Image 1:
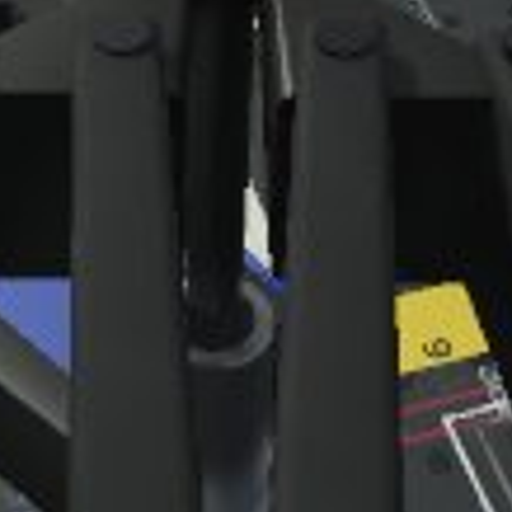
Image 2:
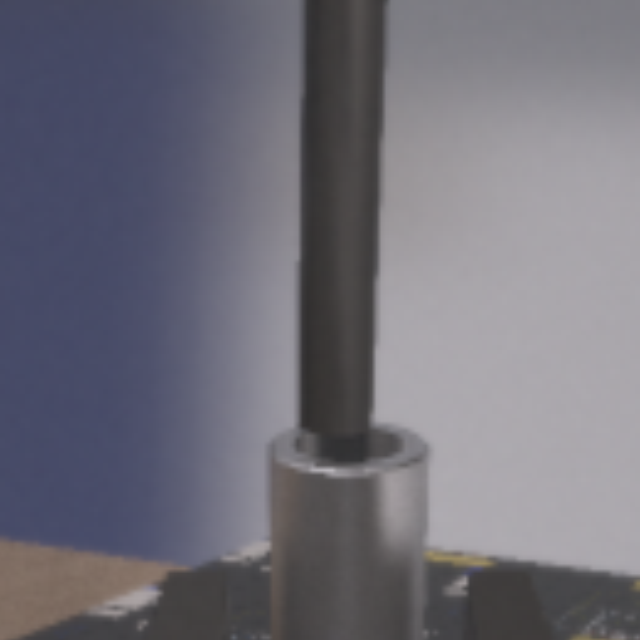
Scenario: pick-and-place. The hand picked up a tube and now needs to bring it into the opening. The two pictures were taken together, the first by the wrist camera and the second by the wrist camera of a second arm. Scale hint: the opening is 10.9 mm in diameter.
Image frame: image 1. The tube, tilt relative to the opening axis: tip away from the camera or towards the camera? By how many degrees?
2° away
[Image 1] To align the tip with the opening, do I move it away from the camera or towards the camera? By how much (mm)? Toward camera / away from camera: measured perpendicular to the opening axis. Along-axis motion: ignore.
2.1 mm towards
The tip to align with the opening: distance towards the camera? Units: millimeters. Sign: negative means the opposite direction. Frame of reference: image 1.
+2.1
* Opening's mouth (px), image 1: [213, 317]
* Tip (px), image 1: [213, 291]
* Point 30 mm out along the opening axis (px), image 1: [216, 132]
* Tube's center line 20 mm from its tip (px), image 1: [217, 176]
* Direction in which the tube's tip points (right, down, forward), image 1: [-0.02, 0.82, 0.57]
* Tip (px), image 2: [334, 425]
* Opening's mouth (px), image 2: [349, 443]
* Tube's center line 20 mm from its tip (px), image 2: [340, 207]
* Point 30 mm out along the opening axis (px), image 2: [352, 115]
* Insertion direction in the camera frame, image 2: [0.01, 0.89, 0.46]
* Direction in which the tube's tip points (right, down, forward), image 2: [-0.02, 0.91, 0.42]
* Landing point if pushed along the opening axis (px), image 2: [334, 448]
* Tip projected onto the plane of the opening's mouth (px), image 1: [213, 304]
